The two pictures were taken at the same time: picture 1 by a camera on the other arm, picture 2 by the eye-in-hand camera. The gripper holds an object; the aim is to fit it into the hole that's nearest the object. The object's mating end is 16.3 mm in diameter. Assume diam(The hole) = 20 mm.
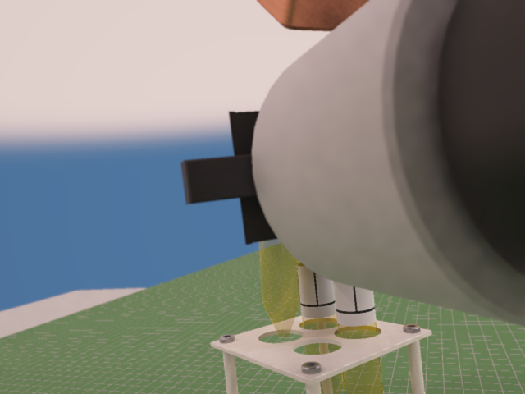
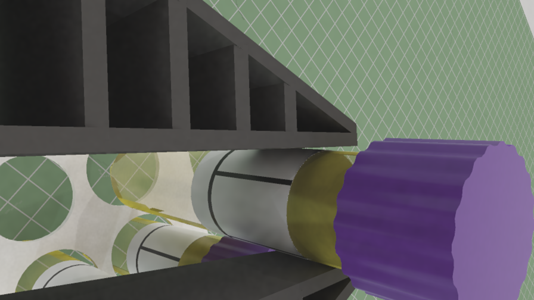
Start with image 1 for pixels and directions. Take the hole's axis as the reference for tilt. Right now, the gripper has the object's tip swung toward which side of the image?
Left

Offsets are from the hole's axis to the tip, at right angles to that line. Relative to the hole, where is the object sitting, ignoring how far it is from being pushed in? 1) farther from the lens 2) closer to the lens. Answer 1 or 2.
2

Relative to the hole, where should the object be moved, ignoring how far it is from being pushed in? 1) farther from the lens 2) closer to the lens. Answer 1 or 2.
1

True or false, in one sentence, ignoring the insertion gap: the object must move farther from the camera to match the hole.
True, it must move farther from the camera.

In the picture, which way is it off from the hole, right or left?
right

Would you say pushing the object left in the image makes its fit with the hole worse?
No

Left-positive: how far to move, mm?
1 mm
